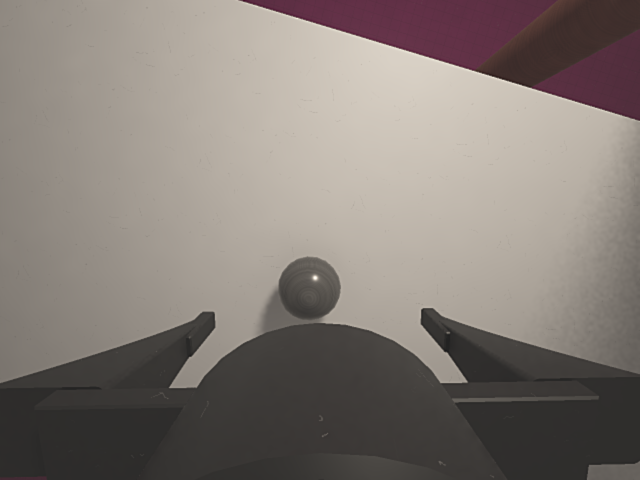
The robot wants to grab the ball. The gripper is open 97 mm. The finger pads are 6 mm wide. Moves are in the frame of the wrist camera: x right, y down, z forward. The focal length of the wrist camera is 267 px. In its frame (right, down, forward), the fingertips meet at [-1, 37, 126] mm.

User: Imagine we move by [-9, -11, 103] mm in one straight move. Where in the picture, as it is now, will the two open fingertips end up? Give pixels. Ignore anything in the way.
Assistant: [252, 270] and [365, 269]

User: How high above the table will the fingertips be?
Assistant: 70 mm

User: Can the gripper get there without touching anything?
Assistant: Yes
